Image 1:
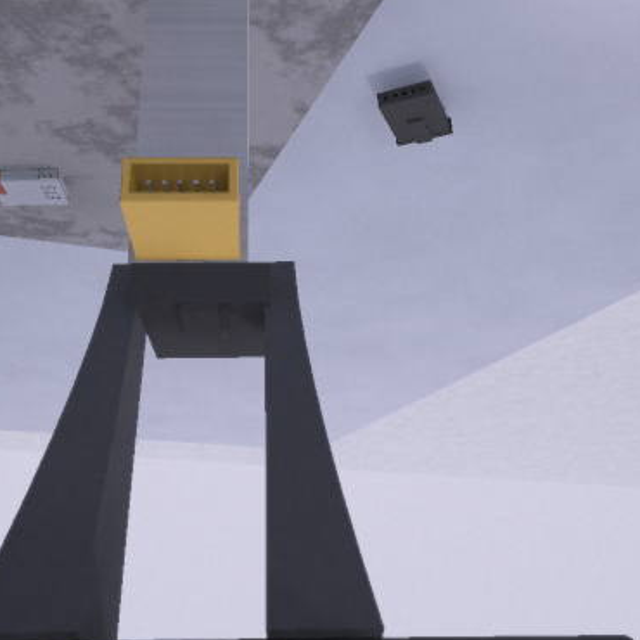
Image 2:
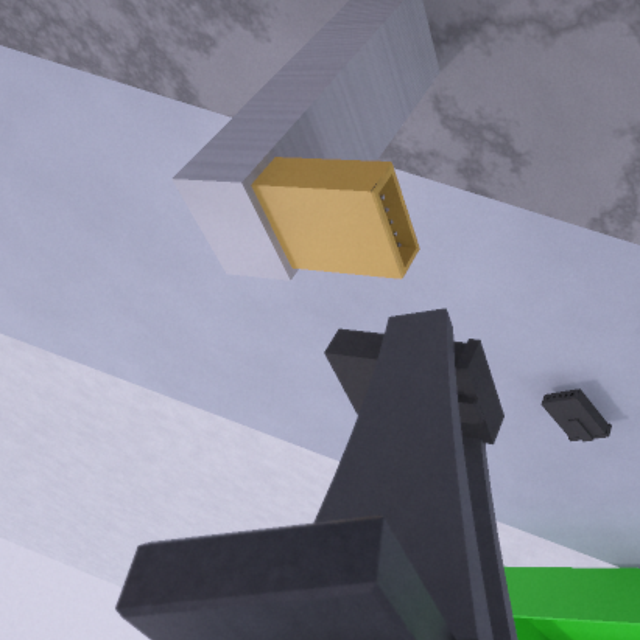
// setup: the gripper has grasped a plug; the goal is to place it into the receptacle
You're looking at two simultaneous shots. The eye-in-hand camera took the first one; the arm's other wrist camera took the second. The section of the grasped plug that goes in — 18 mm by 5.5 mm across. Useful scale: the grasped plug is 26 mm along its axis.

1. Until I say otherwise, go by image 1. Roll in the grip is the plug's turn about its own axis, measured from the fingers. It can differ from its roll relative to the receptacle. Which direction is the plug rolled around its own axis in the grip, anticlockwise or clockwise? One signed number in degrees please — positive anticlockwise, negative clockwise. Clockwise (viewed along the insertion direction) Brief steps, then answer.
Across its leading end, its midline runs from (158, 343) to (266, 341)
Square in the fingers, that would run from (158, 343) to (266, 341)
So it's rolled about 0°
=> 0
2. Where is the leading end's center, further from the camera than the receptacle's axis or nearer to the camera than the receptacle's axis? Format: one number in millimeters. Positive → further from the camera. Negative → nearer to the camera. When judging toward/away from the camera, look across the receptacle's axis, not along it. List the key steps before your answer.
Image 1: leading end at (212, 342), receptacle at (179, 178)
Image 2: leading end at (348, 375), receptacle at (398, 222)
Let g be the gap along the axis, d the offset away from image 1's camera, and s the offset to the right in image 1
s ≈ 1.6 mm
In image 1 it looks -27.9 mm out along the axis: 0.5 g + 0.86 d - 0.01 s = -27.9
In image 2 it looks -7.1 mm out along the axis: 0.88 g + 0.3 d + 0.36 s = -7.1
Solving: g = 2.9 mm, d = -34.1 mm
=> -34.1
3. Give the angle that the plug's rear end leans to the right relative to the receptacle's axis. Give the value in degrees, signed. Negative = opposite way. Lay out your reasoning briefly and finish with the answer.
Leading end at (212, 342)
20 mm back along its center line: (202, 298)
If it were straight, that would be at (206, 298)
The difference has a component of 3.6 px to the left
At about 6.91 px/mm, that's 3.6 / 6.91 = 0.5 mm
Its rear end leans asin(0.5 / 20) = 1° that way, so its leading end points to the right
=> -1
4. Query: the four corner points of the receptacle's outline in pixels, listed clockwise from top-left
(130, 163), (229, 163), (229, 192), (128, 192)
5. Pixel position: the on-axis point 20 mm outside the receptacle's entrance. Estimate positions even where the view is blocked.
(170, 118)
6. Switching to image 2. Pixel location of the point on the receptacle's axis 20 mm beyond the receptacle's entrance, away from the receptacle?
(493, 229)
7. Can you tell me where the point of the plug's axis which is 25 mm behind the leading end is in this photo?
(481, 393)
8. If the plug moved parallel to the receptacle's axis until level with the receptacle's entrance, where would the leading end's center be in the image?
(334, 373)
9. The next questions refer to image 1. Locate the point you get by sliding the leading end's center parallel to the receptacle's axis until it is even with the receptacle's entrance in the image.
(212, 347)
